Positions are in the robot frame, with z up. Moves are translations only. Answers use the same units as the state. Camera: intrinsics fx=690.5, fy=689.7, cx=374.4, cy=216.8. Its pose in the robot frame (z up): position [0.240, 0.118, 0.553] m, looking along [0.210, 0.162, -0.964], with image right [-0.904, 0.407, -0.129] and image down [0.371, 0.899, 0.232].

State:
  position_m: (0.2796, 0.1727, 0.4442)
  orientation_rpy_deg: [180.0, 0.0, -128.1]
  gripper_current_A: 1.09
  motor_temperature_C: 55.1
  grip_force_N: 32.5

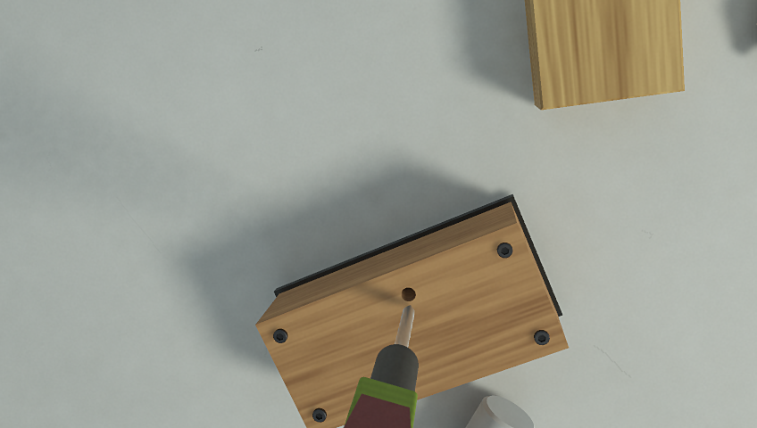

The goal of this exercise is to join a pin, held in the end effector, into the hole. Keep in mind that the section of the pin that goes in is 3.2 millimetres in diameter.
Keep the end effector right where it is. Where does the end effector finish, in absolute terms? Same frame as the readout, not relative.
(0.2796, 0.1727, 0.4442)
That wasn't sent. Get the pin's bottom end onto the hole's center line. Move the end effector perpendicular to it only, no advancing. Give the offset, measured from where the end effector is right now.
(-0.0008, -0.0030, 0.0000)
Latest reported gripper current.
1.09 A
